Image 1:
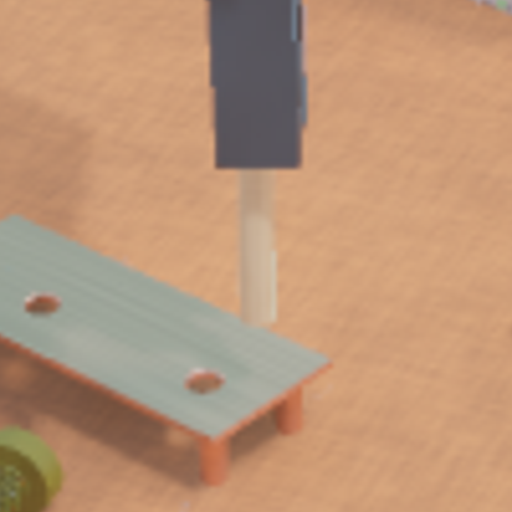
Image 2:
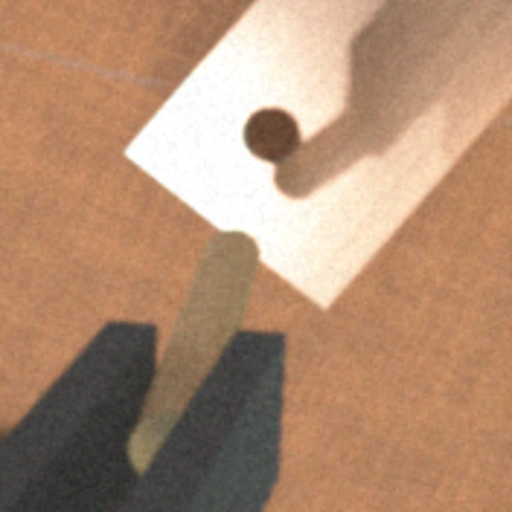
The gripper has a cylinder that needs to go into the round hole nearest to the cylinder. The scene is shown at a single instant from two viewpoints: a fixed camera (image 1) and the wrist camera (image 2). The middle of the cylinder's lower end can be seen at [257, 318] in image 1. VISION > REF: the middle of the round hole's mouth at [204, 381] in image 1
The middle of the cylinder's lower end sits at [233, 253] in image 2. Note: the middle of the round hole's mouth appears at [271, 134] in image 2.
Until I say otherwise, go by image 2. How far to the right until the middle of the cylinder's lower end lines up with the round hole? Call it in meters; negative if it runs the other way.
0.002

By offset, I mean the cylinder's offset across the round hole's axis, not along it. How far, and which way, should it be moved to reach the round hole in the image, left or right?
2 mm right

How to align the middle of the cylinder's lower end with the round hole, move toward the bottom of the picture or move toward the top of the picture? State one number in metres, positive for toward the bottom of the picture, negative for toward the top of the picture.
-0.010

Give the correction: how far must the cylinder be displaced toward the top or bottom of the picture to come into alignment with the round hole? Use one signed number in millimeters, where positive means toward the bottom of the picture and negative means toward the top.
-10 mm

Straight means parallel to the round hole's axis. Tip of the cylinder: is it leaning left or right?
Left.

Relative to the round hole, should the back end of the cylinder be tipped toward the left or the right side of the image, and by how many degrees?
Toward the left side, 5 degrees

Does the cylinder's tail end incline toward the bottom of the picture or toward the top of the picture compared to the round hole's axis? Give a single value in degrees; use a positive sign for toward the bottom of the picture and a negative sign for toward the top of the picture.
1

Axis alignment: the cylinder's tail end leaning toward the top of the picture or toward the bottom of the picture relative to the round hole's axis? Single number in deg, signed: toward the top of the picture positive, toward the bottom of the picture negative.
-1

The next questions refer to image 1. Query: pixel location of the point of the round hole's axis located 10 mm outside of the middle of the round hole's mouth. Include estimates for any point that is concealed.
[201, 332]

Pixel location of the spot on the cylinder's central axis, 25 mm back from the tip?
[255, 184]

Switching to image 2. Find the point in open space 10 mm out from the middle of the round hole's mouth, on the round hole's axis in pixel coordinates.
[254, 159]

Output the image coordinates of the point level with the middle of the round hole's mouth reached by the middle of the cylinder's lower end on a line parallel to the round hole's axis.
[258, 213]

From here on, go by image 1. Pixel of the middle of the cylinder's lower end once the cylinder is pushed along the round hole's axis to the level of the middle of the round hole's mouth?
[260, 386]

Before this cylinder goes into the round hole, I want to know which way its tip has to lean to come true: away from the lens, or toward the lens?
Away from the lens

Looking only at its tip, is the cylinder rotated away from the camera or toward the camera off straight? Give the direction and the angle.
Toward the camera, 5°
